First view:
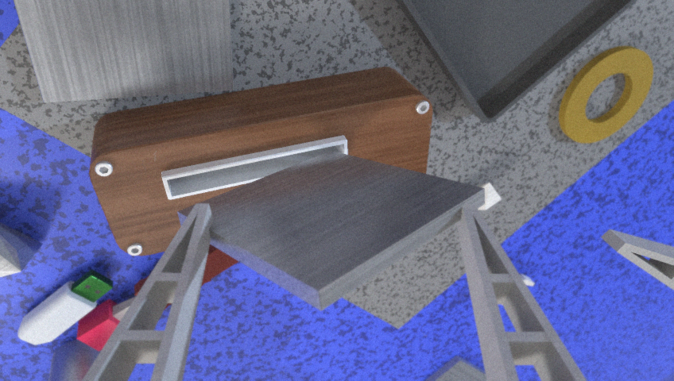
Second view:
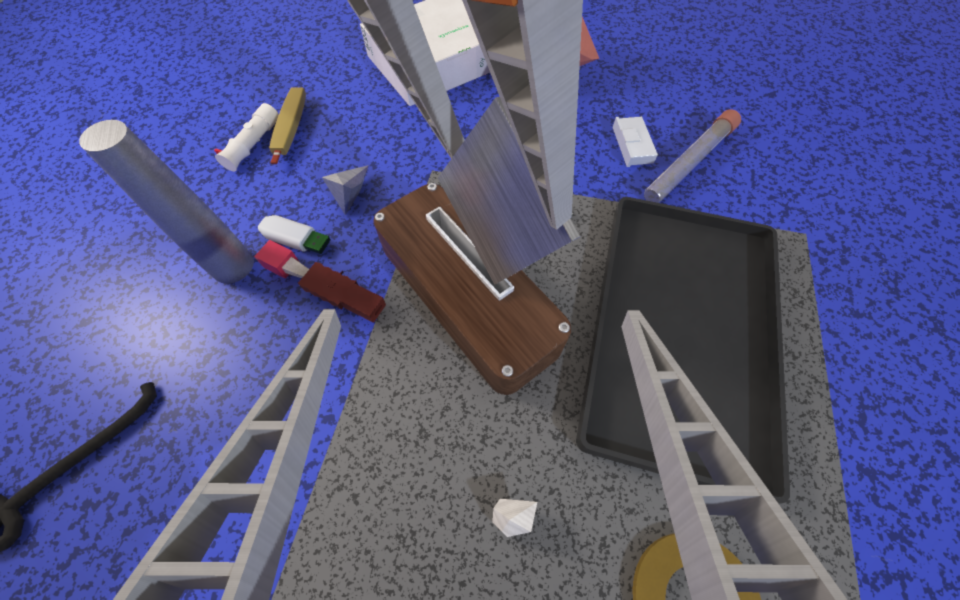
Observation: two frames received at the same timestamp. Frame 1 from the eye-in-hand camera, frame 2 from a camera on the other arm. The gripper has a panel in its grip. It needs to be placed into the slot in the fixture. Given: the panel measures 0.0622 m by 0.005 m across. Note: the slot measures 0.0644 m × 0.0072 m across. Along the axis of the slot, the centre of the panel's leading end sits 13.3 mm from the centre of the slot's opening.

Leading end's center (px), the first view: (263,184)
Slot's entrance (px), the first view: (260,169)
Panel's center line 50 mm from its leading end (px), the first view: (372,224)
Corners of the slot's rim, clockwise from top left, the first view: (166,180), (344,143), (344,159), (171,196)
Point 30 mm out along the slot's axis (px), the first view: (280,219)
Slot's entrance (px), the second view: (467,249)
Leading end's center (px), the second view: (469,229)
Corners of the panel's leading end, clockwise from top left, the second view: (437,178), (445,175), (501,281), (494,284)
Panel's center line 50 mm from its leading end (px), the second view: (519,185)
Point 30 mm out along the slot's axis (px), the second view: (465,213)
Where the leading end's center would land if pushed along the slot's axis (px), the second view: (470,244)
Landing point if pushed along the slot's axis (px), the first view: (255,163)
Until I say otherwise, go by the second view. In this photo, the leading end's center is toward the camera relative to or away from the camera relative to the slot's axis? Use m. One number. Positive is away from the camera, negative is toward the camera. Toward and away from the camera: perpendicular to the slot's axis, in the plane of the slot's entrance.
0.0028
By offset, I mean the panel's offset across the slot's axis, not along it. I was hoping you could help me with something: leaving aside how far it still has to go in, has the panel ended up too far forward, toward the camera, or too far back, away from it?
back
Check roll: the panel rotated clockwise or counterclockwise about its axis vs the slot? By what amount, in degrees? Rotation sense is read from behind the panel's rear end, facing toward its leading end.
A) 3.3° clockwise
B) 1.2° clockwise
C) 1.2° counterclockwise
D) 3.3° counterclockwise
A
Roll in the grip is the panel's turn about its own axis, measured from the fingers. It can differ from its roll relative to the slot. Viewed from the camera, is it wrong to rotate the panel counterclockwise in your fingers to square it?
Yes
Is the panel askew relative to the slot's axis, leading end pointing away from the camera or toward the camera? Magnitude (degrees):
Away, 14.1°
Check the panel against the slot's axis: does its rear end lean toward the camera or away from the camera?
Toward
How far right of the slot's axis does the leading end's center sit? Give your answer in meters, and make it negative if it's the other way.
0.0015
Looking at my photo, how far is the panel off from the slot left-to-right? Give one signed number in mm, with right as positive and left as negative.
+1.5 mm
